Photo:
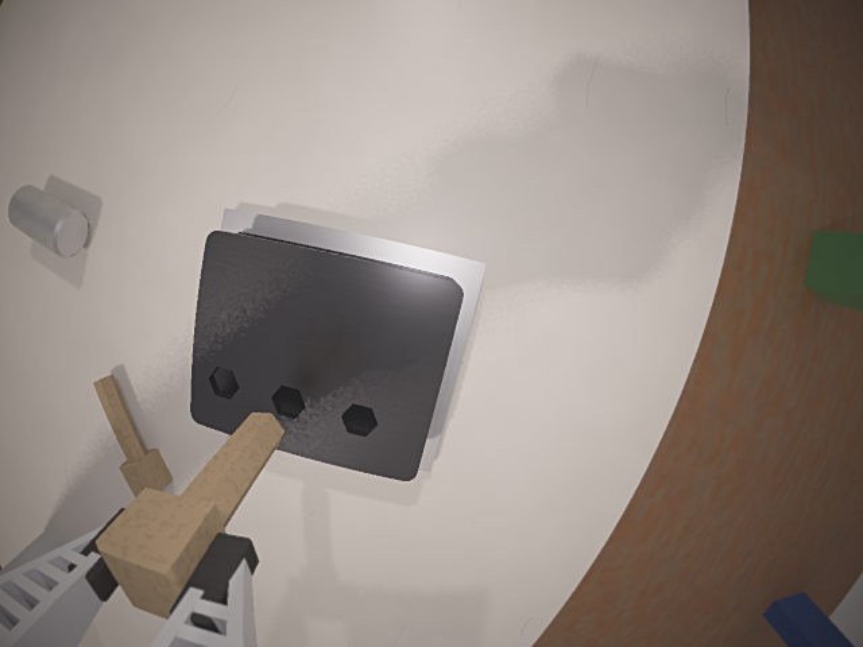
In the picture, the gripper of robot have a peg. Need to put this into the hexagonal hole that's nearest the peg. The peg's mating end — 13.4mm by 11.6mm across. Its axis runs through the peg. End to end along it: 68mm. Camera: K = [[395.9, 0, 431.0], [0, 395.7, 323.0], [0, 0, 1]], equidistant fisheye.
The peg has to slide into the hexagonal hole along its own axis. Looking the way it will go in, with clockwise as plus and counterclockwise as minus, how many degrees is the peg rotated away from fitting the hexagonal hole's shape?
-13.5°

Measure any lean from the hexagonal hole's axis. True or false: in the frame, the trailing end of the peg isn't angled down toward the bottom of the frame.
False
